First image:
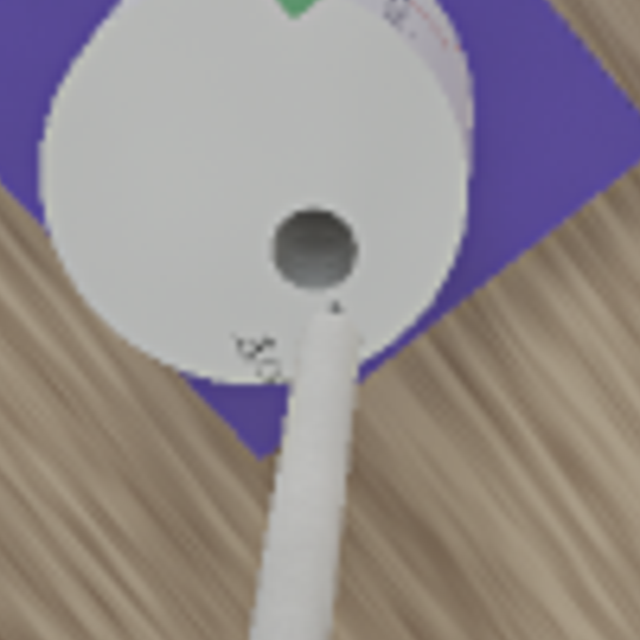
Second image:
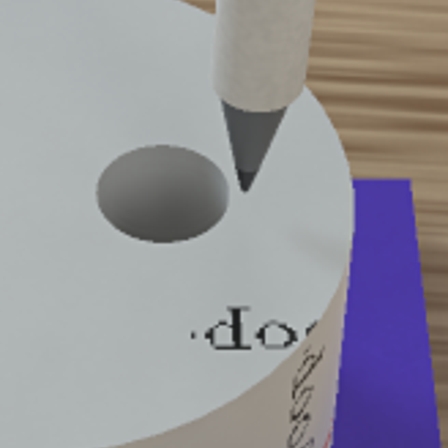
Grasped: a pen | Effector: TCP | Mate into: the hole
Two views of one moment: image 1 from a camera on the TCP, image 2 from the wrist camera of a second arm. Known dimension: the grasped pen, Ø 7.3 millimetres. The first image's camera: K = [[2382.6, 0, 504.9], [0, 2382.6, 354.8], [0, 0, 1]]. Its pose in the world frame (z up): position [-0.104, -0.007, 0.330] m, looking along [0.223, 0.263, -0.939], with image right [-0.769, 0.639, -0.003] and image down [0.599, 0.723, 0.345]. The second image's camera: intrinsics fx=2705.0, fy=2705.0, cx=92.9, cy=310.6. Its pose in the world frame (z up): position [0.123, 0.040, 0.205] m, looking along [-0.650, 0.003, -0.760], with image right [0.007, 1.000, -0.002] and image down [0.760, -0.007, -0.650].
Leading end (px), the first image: (334, 304)
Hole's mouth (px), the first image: (314, 250)
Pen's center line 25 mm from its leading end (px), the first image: (324, 379)
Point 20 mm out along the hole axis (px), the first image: (301, 301)
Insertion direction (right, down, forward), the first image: [0.00, -0.34, 0.94]
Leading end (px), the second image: (244, 188)
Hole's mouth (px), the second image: (163, 193)
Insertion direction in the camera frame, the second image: [0.00, 0.65, 0.76]
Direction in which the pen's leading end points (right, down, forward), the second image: [-0.03, 0.65, 0.76]
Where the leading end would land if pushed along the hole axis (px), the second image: (243, 210)
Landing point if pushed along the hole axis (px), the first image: (336, 297)
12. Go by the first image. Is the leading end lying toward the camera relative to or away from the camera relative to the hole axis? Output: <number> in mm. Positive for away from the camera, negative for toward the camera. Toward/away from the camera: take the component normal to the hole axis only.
+5
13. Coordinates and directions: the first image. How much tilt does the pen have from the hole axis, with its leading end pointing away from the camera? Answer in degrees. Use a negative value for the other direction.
-1
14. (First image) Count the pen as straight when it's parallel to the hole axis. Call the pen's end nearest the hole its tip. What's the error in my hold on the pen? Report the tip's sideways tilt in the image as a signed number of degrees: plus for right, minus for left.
-2°
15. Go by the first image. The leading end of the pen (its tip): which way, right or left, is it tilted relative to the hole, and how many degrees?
Left, 2°
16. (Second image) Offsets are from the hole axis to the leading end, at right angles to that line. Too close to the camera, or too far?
Too close.
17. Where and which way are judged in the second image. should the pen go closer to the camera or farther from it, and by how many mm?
farther from the camera, 2 mm
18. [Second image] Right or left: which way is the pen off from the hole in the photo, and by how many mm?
Right, 7 mm
